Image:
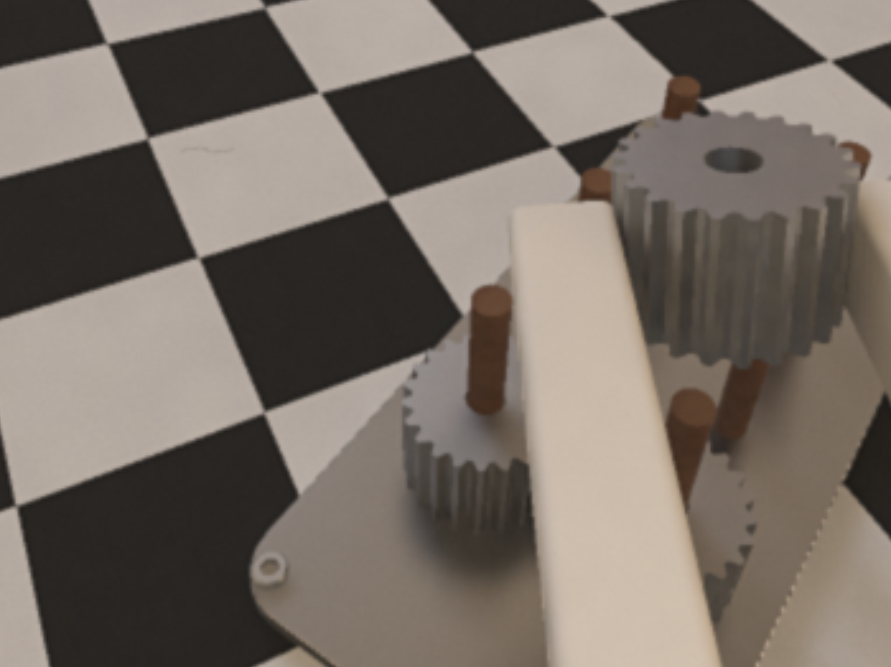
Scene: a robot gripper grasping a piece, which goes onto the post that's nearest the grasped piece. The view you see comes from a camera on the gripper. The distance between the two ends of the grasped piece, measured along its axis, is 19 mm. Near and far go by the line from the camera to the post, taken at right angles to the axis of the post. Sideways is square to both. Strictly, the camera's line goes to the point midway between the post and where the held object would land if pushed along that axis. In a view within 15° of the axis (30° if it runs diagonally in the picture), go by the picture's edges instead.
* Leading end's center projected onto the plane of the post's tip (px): (693,407)
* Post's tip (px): (693,406)
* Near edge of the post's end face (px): (688,424)
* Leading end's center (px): (724,298)
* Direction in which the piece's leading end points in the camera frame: [0.05, 0.89, 0.46]
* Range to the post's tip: 15.1 cm
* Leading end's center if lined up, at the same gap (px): (724,297)
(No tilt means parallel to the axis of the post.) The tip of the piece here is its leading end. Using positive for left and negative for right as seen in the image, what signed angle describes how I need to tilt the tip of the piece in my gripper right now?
10°
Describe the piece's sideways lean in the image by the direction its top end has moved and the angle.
Left, 10°
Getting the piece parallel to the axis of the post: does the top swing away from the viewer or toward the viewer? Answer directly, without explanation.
Toward
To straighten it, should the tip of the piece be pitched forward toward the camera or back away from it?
The tip should be pitched back away from the camera.
